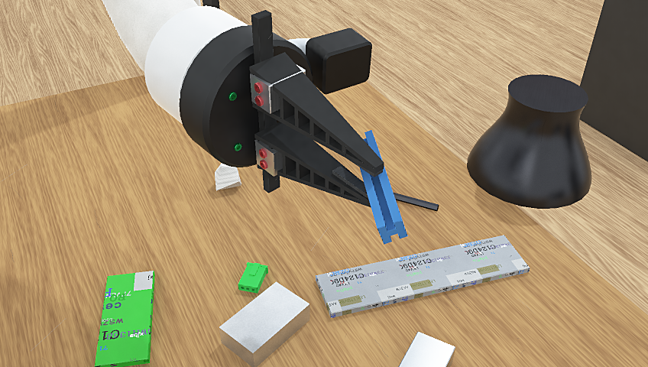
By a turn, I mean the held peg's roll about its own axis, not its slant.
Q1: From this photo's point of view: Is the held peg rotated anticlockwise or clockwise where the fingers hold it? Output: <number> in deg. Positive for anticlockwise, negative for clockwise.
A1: 19.9
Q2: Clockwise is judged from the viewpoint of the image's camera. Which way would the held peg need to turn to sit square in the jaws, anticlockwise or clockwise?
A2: Clockwise
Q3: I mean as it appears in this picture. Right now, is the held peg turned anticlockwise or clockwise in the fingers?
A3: Anticlockwise
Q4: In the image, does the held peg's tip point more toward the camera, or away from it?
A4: Toward
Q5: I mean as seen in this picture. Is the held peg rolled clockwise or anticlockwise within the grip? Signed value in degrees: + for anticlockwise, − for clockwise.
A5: 19.9
